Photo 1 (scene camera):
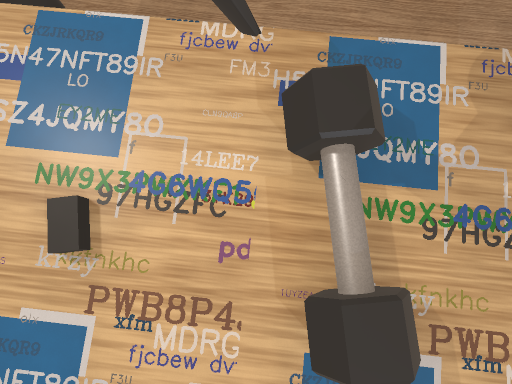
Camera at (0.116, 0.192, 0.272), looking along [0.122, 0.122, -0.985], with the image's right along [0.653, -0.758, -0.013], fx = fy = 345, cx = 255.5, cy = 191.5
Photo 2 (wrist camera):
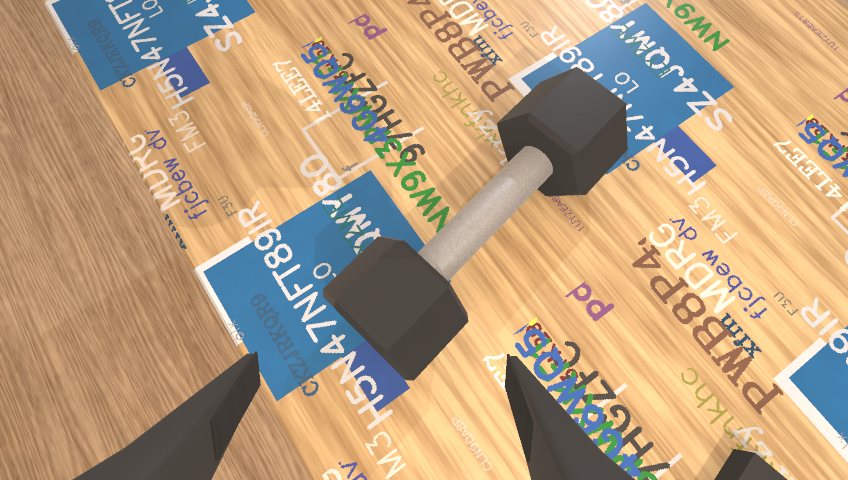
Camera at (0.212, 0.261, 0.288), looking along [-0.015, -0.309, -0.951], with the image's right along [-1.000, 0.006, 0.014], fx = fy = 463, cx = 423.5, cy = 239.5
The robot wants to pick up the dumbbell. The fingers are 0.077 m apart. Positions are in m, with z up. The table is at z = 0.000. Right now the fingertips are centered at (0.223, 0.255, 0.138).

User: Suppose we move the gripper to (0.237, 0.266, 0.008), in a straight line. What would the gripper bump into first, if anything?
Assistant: Nothing
